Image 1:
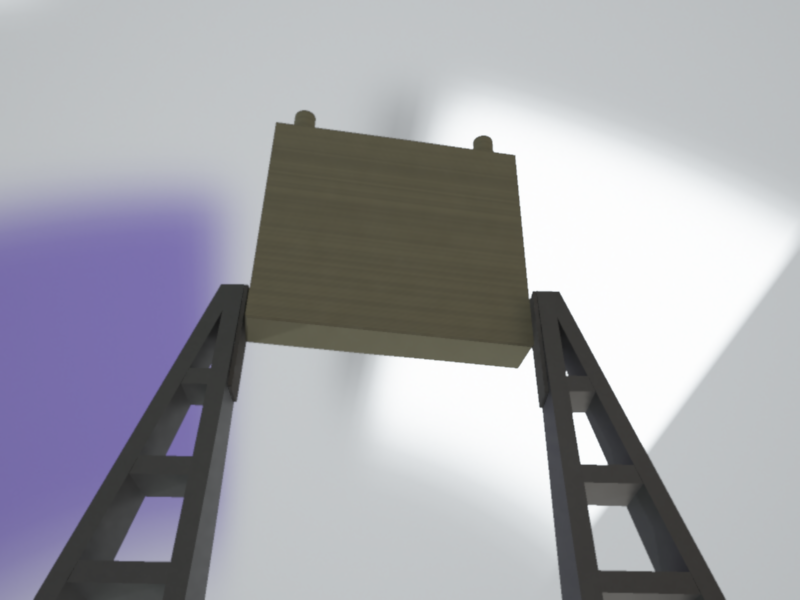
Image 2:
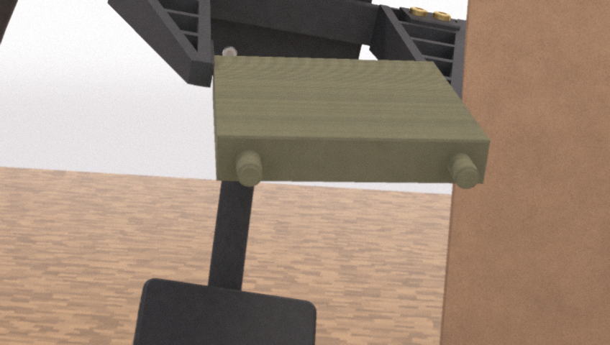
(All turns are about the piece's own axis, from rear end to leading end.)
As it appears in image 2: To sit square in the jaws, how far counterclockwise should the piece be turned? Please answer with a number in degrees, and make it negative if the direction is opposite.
-8
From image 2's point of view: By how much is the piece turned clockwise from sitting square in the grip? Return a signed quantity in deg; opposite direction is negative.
-8
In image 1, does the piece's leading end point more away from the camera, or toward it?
away
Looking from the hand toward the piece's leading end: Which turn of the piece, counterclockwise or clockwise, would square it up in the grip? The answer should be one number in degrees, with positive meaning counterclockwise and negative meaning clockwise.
8
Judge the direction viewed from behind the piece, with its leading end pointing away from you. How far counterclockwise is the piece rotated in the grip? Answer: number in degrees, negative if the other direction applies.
-8
